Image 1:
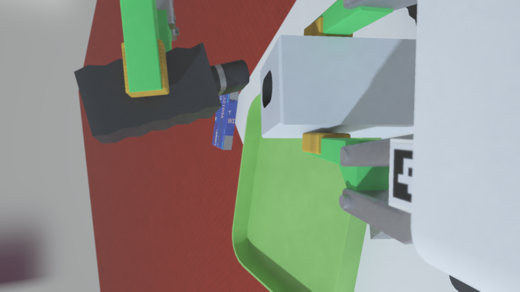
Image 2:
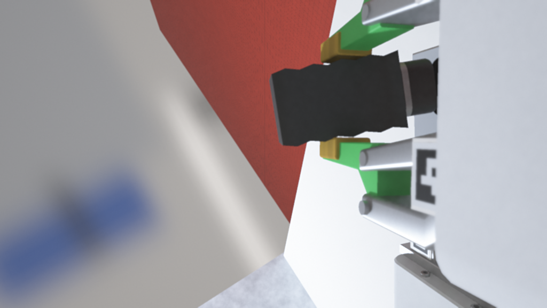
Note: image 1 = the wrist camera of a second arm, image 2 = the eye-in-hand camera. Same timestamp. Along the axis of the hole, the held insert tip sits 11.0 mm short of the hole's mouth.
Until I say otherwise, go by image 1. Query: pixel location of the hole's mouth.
(266, 89)

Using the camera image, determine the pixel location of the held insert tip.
(242, 75)

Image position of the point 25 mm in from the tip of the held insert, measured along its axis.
(187, 88)

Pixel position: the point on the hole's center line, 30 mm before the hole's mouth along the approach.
(198, 89)

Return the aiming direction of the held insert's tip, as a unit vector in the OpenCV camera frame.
[0.92, -0.27, 0.28]

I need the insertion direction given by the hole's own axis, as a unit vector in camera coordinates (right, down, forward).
[0.99, -0.01, 0.14]

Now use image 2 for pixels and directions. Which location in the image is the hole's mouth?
(440, 86)

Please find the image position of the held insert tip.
(429, 85)

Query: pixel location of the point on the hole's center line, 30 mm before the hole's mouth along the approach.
(381, 87)

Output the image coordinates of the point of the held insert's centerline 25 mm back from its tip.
(370, 95)

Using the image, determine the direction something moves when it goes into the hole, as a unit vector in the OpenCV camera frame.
[0.95, -0.06, 0.29]

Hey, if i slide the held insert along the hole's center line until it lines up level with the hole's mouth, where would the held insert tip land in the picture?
(451, 85)

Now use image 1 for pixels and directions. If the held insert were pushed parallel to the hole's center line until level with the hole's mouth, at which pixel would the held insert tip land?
(266, 75)

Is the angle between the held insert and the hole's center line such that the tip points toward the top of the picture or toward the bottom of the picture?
Up

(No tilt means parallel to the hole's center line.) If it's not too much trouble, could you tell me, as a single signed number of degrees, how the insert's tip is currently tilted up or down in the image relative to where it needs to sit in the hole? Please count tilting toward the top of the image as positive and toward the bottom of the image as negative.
+13.4°

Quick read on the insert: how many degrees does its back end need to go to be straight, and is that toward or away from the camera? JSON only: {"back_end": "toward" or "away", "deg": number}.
{"back_end": "away", "deg": 10.8}

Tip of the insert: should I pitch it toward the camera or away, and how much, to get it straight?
Toward, 10.8°

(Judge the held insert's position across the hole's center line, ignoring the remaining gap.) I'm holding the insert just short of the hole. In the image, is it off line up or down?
up

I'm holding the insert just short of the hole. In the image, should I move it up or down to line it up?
down

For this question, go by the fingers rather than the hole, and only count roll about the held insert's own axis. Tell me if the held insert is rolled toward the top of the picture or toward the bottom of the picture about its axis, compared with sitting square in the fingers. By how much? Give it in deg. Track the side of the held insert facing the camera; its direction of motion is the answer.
2.7° down

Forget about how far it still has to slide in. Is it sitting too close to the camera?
No

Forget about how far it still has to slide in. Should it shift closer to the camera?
Yes
